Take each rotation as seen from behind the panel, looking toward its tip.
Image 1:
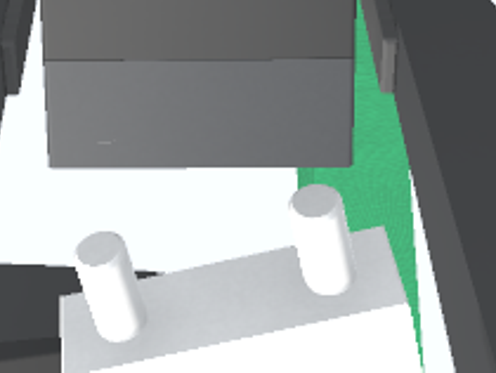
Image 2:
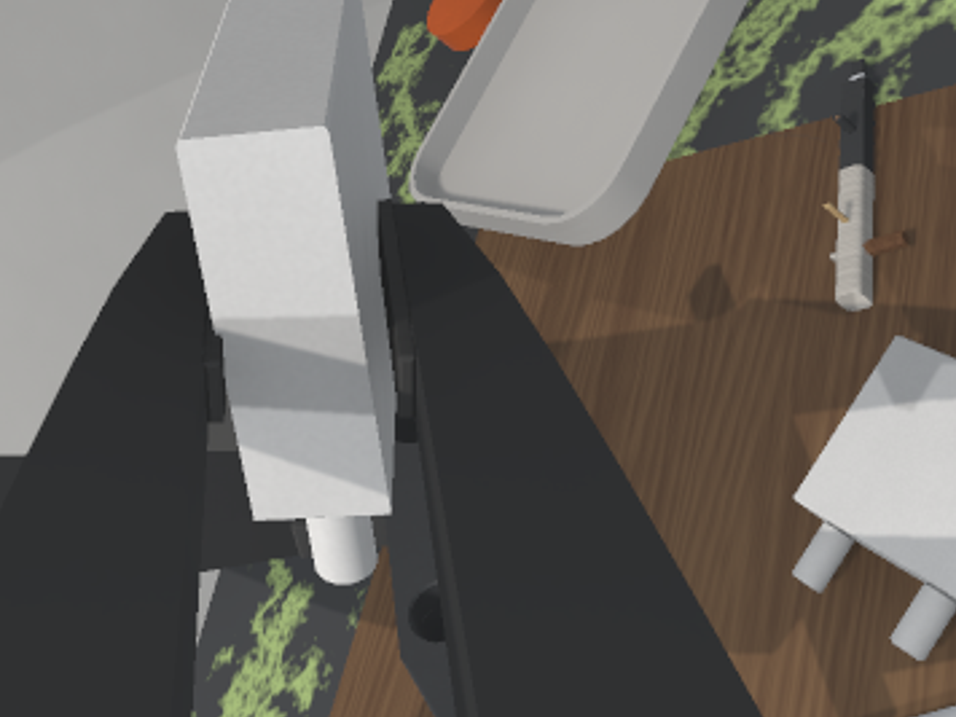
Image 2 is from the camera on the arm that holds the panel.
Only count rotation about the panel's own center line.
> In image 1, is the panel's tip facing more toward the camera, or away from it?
Toward
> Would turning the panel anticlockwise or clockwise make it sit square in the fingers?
Anticlockwise
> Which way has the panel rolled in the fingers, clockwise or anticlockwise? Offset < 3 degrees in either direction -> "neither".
Clockwise
